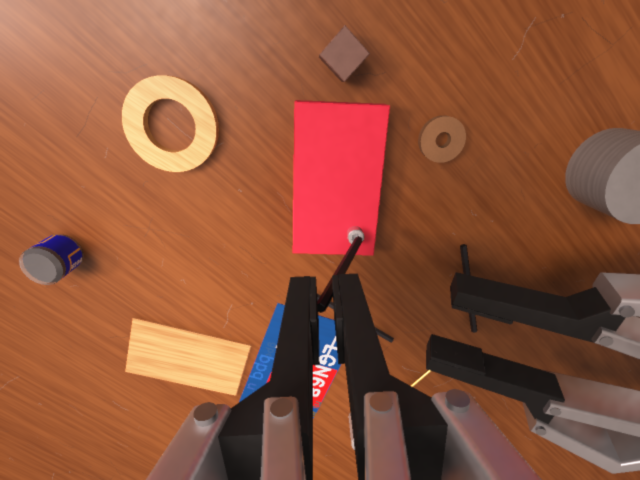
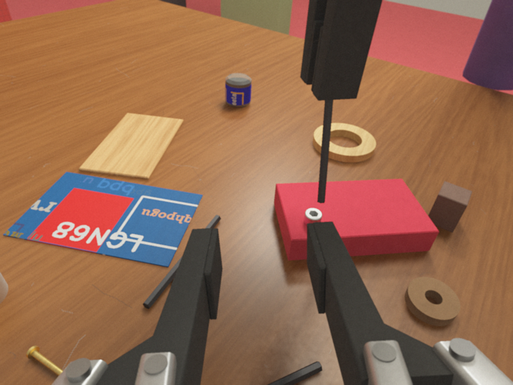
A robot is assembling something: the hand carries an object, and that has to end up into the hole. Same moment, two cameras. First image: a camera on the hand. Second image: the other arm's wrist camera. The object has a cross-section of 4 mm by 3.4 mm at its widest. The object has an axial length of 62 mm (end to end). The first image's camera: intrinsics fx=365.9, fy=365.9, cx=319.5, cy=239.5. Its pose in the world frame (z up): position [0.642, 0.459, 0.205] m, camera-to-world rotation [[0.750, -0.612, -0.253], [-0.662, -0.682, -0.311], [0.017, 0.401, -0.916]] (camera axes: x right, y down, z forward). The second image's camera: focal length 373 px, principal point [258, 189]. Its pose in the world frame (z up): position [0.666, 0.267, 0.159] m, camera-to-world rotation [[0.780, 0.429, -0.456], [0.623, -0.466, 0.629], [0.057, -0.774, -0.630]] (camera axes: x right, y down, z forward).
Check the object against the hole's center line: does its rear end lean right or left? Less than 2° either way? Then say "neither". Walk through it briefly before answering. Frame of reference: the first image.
Tip at [358, 239]
50 mm back along its center line: [329, 291]
If it were straight, that would be at [375, 296]
The difference has a component of 42.2 px left
At about 2.81 px/mm, that's 42.2 / 2.81 = 15.0 mm
Its rear end leans asin(15.0 / 50) = 17° that way, so its tip points right
Answer: left

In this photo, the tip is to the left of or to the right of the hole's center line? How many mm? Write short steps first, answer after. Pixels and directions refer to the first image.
Tip at [358, 239], hole at [356, 237]
Gap along the axis ≈ 7.4 mm
Pushed straight in, it lands at [357, 233]
Its miss has a component of 2.1 px right
Scale that way ≈ 2.02 px/mm
Offset = 2.1 / 2.02 = 1.0 mm
Answer: right, 1.0 mm

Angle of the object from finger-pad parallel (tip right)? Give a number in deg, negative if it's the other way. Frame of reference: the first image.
18

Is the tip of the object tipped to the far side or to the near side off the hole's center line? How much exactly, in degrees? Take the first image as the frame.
far side, 6°

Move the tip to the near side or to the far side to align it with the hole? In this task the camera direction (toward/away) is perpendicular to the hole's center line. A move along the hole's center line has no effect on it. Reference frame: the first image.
far side

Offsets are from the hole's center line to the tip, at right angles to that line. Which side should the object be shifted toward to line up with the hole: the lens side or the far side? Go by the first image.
the far side

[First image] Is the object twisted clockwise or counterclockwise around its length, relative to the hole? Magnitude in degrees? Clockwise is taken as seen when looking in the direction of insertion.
Hard to tell from this view: probably between 0° and 33° counterclockwise. I'd look again from closer, or from another side.
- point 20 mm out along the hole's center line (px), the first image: [360, 255]
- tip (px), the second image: [321, 202]
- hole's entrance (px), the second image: [313, 213]
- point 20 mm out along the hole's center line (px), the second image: [320, 180]
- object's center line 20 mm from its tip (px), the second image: [324, 161]
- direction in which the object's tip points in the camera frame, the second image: [-0.01, 0.93, 0.36]
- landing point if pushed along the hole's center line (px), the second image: [318, 213]
